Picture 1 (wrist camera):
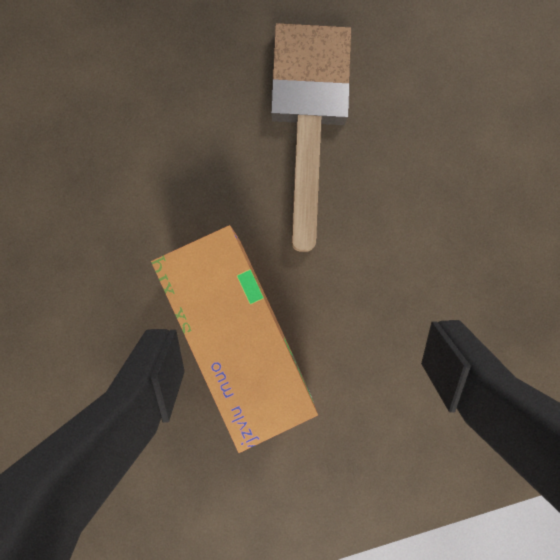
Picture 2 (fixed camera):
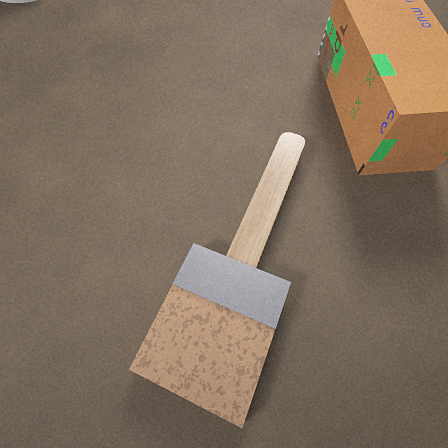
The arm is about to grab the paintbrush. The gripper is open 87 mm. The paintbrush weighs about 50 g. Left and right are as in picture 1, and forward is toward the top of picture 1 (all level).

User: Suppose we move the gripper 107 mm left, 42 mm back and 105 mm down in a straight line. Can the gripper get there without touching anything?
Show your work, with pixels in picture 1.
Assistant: Path of the gripper's tip: [304, 346] to [129, 383]
Height above the table: 145 mm to 40 mm
After 129 mm, a finger hits the box at [234, 388].
Answer: No.
